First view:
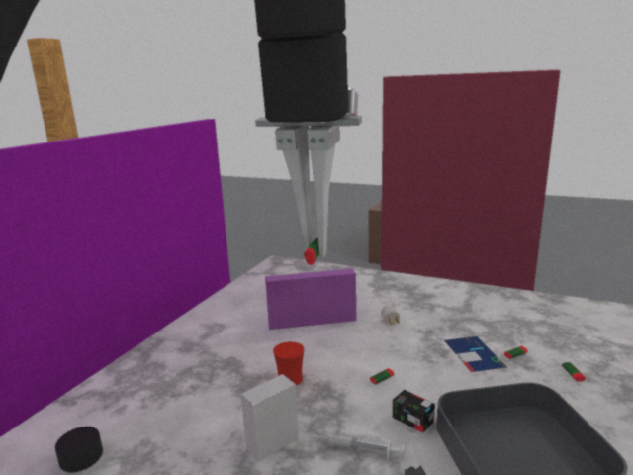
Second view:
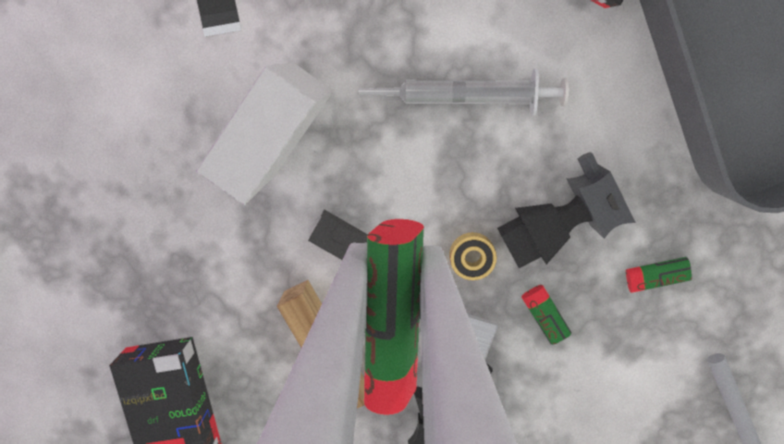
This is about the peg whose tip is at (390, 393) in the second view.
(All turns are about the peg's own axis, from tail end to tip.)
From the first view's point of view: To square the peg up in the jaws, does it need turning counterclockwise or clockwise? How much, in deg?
clockwise, 18°
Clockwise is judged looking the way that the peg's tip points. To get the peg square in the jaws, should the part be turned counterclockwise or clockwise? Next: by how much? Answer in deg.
counterclockwise, 18°
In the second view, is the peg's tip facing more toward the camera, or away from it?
away
